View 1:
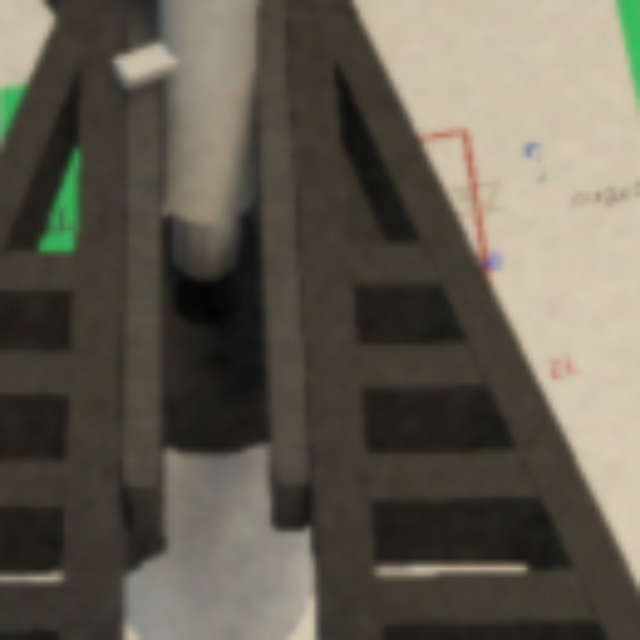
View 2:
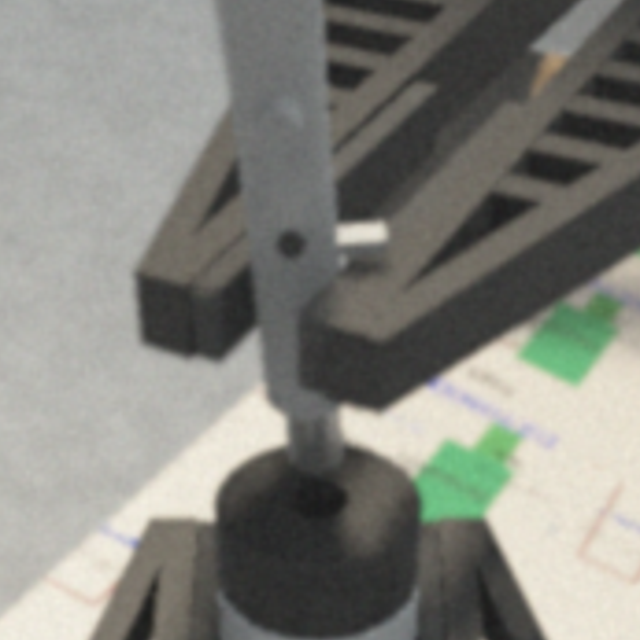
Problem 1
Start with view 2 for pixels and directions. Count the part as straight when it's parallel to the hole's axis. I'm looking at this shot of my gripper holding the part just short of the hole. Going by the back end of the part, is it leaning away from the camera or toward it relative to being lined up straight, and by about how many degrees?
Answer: Toward the camera, 5°

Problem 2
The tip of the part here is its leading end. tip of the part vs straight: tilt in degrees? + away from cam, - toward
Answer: +5°

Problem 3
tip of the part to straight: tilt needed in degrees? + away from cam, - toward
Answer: -5°

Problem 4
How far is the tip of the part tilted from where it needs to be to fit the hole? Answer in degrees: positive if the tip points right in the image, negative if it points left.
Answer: +5°

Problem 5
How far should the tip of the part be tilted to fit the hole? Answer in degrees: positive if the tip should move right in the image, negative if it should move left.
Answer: -5°
